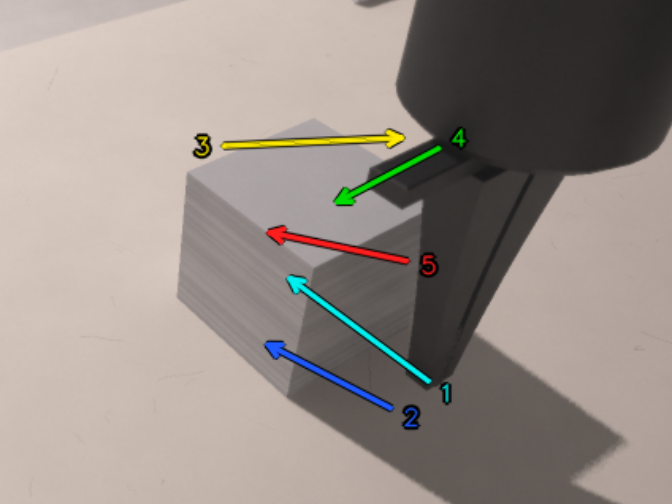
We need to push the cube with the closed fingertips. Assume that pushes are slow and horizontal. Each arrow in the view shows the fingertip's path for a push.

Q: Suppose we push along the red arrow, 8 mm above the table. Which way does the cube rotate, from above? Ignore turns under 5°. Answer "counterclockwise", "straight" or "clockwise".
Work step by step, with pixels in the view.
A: The push goes from (406, 261) to (270, 232).
In the view, it goes mostly left.
The center of mass is at (300, 252). Projected to the push's height, it's at (292, 296).
The push's line passes above the center of mass.
Pushing left, above the center of mass, turns it counterclockwise.
Answer: counterclockwise
